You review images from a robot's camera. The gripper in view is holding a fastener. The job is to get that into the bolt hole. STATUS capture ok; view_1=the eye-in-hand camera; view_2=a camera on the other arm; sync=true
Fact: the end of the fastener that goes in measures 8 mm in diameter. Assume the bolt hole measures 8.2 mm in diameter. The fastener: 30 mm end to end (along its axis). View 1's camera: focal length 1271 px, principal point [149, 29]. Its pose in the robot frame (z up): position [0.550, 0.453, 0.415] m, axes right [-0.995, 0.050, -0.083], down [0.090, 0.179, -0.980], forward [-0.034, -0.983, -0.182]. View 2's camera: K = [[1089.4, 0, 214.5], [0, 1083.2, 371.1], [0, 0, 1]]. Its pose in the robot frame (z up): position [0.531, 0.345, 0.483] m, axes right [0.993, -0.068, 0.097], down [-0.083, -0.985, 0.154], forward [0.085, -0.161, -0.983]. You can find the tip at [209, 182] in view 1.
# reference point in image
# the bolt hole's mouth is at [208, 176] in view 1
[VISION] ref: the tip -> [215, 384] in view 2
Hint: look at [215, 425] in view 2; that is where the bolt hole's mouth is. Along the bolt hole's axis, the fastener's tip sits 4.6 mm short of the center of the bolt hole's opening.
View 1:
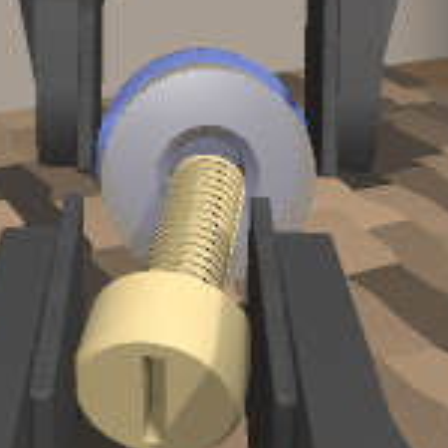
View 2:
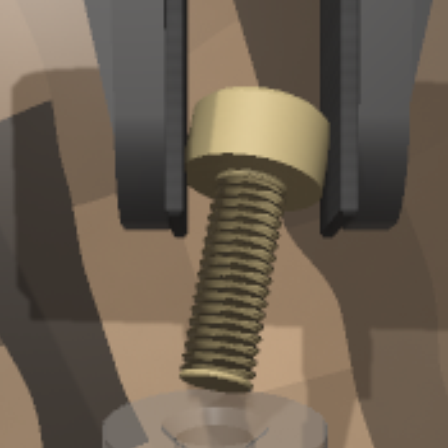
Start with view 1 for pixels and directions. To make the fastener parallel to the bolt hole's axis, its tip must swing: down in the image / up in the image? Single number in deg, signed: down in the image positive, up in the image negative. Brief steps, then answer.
Tip at [209, 182]
30 mm back along its center line: [154, 400]
If it were straight, that would be at [220, 234]
The difference has a component of 179.3 px down in the image
At about 11.95 px/mm, that's 179.3 / 11.95 = 15.0 mm
Its tail end leans asin(15.0 / 30) = 30° that way, so its tip points up in the image
So: 30

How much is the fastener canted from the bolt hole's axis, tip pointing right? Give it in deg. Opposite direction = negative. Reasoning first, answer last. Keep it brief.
Tip at [209, 182]
30 mm back along its center line: [154, 400]
If it were straight, that would be at [220, 234]
The difference has a component of 65.4 px left
At about 12.02 px/mm, that's 65.4 / 12.02 = 5.4 mm
Its tail end leans asin(5.4 / 30) = 10° that way, so its tip points right
So: 10
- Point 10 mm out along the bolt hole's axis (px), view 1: [211, 190]
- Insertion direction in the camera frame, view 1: [0.02, -0.02, 1.00]
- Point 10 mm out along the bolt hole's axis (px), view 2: [215, 333]
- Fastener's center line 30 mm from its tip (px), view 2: [263, 118]
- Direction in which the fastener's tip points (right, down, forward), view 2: [-0.17, 0.96, -0.21]
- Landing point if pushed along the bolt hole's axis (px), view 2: [215, 425]
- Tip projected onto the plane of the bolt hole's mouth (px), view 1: [207, 176]
